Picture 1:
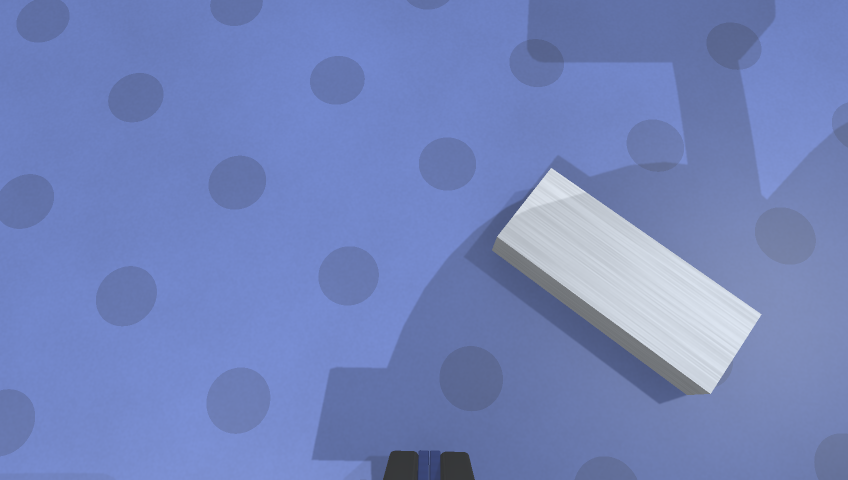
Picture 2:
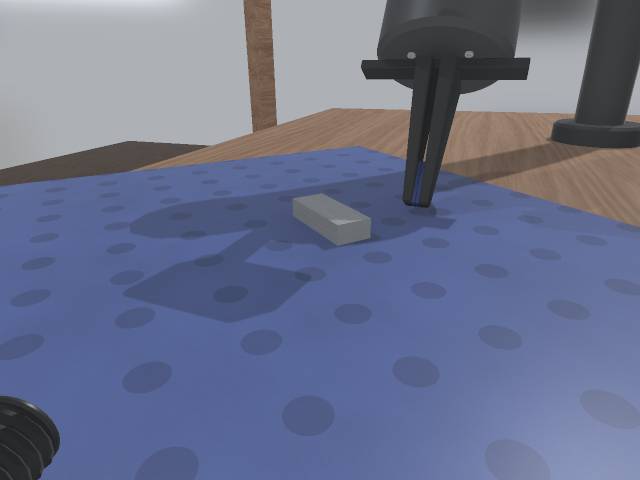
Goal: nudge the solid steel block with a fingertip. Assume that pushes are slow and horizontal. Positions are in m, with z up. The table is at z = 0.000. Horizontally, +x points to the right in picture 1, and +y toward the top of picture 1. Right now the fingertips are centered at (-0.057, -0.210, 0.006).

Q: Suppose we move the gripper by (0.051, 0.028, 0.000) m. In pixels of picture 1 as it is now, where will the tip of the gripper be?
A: (666, 330)

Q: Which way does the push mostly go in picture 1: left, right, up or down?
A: right

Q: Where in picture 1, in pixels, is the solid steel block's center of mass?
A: (618, 280)

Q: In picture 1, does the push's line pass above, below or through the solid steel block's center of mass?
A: Below it

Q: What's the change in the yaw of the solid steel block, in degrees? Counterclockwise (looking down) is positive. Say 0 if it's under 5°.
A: 26
